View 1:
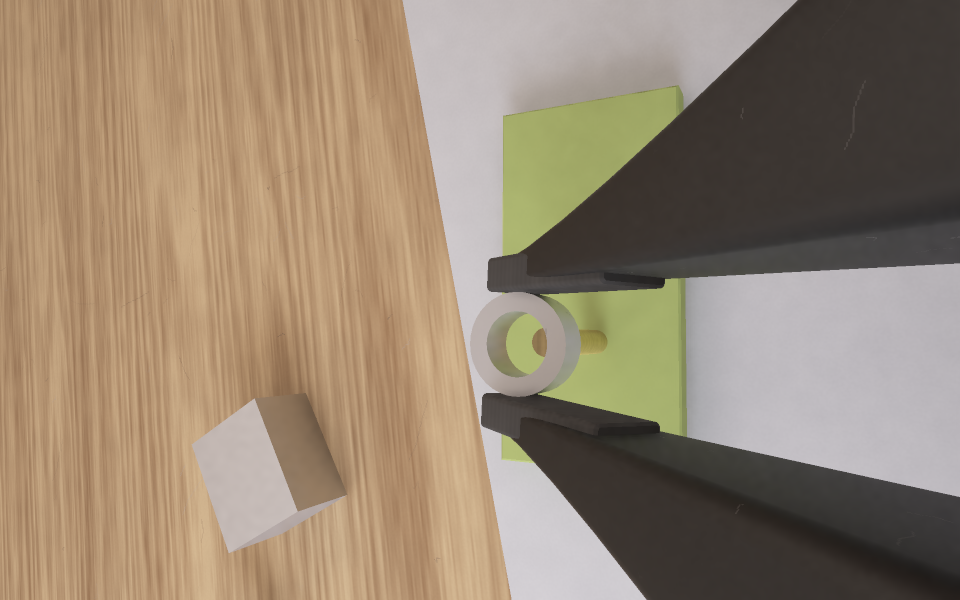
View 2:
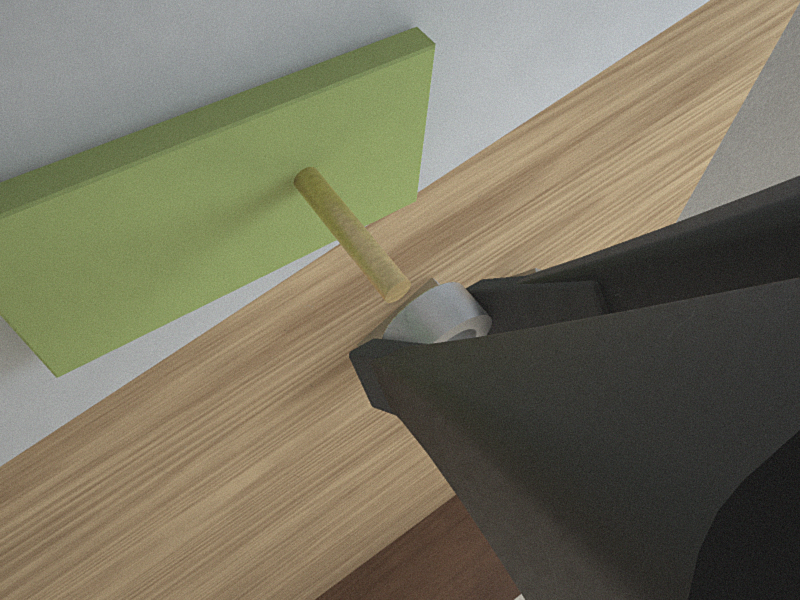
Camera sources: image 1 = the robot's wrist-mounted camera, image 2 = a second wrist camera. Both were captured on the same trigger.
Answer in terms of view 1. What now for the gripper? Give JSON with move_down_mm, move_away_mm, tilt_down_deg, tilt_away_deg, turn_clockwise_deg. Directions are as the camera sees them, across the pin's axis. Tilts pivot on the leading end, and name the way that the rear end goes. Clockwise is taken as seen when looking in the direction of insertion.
{"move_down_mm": -0.3, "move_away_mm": 0.7, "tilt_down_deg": 0, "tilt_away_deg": 0, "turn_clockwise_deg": 0}
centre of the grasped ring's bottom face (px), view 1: x=534, y=343
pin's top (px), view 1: x=545, y=342
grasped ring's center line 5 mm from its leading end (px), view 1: x=524, y=343
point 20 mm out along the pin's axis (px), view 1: x=507, y=342
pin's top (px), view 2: x=398, y=291
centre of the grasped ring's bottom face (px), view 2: x=422, y=318
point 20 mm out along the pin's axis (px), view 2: x=456, y=364
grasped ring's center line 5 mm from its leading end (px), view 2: x=437, y=336
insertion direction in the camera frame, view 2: [-0.57, -0.71, 0.41]
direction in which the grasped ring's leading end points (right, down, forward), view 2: [-0.57, -0.71, 0.41]
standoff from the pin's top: 8.2 mm
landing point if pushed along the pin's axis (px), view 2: x=399, y=289
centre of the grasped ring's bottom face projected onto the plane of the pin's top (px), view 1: x=548, y=343
